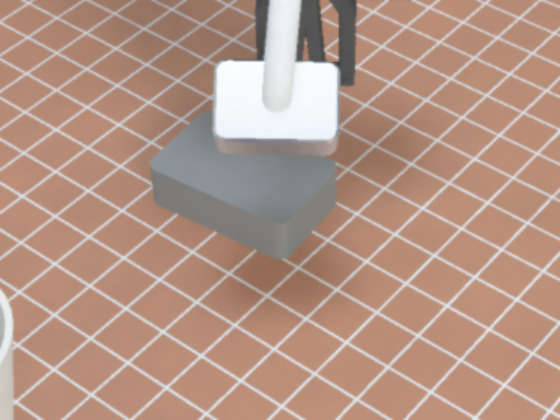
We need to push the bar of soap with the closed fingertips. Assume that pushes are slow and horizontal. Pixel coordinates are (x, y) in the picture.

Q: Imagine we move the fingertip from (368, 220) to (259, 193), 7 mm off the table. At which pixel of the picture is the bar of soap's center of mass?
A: (244, 182)

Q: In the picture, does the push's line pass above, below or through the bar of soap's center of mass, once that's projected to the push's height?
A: Through it

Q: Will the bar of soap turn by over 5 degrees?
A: No.
